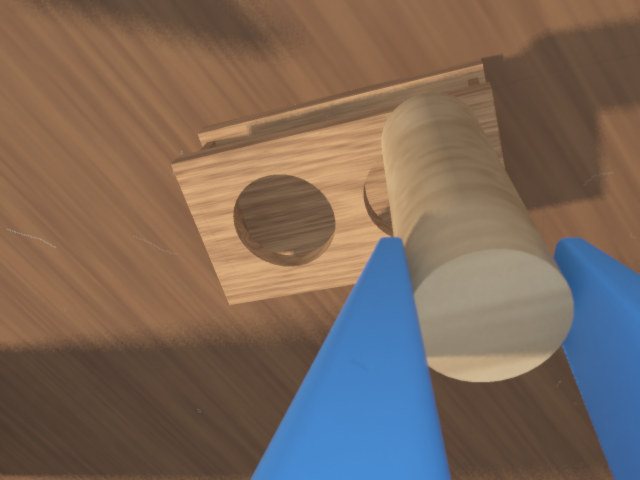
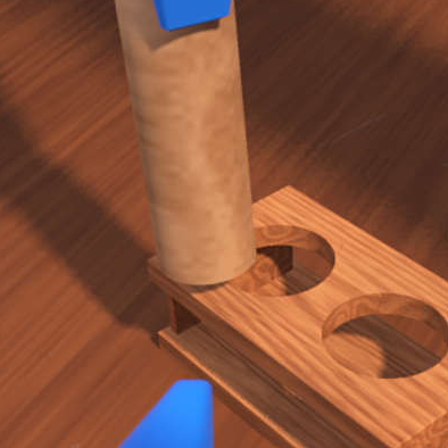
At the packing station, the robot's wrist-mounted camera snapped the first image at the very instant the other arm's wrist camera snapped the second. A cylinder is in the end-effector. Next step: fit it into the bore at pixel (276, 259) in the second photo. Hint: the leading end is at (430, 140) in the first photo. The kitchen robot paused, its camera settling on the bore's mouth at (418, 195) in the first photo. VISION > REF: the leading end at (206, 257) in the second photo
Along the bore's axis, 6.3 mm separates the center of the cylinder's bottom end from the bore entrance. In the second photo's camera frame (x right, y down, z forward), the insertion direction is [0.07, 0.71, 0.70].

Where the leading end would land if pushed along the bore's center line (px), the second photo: (208, 276)
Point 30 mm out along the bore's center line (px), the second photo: (272, 163)
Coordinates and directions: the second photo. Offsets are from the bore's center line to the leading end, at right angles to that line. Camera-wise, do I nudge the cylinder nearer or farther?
farther
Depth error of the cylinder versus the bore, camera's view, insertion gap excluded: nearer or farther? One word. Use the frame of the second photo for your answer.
nearer
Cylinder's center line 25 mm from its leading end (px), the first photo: (443, 179)
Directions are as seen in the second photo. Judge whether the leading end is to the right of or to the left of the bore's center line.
Left
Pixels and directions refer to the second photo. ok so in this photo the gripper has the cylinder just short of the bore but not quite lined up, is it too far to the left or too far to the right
too far to the left
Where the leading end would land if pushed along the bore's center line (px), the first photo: (430, 132)
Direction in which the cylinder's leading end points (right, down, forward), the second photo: [0.10, 0.77, 0.63]
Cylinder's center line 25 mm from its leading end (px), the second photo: (196, 170)
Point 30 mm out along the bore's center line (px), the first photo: (418, 246)
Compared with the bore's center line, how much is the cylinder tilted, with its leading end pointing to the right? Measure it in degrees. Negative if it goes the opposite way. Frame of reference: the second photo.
+1
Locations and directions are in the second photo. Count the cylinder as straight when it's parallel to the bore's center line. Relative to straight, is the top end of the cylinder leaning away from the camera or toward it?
It leans 5 degrees away from the camera.
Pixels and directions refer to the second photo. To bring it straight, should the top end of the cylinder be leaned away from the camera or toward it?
Lean it 5 degrees toward the camera.
